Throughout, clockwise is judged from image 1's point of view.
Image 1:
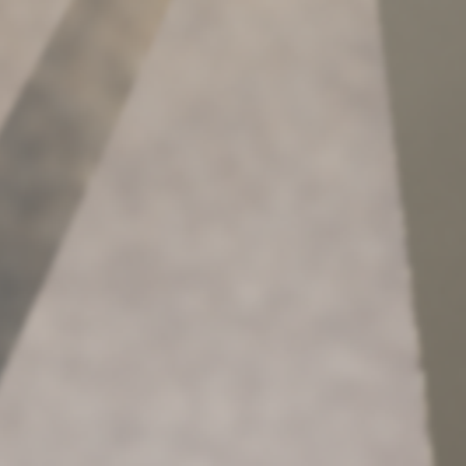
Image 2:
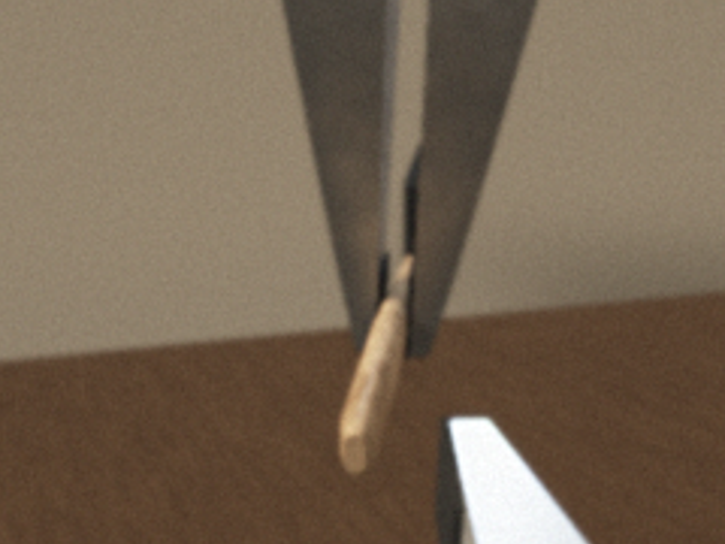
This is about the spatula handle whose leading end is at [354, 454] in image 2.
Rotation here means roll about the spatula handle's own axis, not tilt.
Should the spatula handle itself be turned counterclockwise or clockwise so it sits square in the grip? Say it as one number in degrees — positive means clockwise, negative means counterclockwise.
-4
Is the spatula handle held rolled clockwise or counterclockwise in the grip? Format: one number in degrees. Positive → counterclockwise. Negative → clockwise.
-4
